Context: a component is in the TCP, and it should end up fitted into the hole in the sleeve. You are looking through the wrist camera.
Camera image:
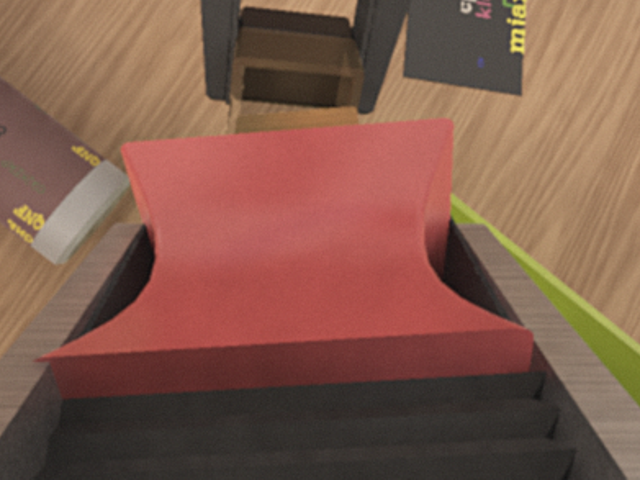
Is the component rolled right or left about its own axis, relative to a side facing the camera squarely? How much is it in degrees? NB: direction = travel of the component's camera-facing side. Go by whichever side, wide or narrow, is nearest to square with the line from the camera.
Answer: left, 5 degrees
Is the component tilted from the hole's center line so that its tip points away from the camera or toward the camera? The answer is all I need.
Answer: toward
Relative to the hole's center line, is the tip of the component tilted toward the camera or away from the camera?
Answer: toward
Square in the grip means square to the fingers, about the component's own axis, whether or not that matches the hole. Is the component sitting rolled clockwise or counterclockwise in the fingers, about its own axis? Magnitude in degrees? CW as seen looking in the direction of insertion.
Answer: counterclockwise, 5 degrees
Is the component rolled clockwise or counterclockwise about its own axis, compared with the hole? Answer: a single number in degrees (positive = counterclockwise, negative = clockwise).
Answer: 13
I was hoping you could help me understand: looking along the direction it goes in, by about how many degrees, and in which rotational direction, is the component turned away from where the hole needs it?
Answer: 13° counterclockwise
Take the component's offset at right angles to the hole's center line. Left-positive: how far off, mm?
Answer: -0.7 mm
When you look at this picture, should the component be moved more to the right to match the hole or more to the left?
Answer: left
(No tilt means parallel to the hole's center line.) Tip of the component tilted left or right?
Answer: Right
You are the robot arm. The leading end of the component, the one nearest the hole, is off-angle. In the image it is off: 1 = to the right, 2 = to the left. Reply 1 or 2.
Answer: 1
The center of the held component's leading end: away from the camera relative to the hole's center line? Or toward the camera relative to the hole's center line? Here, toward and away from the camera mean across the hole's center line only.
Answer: toward
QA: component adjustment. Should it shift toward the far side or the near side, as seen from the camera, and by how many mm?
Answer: Far side, 4.4 mm
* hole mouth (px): [294, 104]
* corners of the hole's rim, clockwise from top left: [244, 67], [352, 78], [341, 138], [238, 129]
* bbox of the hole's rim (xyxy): [238, 67, 352, 138]
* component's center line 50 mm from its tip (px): [300, 403]
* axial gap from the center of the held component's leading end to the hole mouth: 21.0 mm
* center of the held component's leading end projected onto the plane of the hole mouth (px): [296, 86]
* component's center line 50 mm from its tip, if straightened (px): [314, 387]
